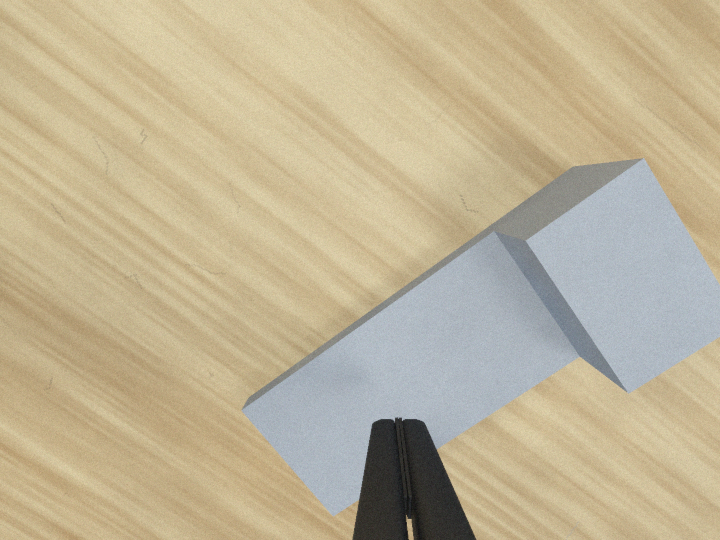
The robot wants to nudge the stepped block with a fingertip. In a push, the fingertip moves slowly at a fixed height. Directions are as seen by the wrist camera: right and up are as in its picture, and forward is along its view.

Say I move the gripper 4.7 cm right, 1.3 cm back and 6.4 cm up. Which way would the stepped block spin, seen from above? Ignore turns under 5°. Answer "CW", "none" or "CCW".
CW

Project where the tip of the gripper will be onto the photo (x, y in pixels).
(575, 207)

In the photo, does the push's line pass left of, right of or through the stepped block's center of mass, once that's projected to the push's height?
Left of it

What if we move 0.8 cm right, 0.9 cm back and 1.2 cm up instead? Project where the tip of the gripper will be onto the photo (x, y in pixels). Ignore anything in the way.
(431, 394)

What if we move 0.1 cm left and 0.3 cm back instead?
(394, 430)

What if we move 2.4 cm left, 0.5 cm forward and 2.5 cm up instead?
(320, 339)
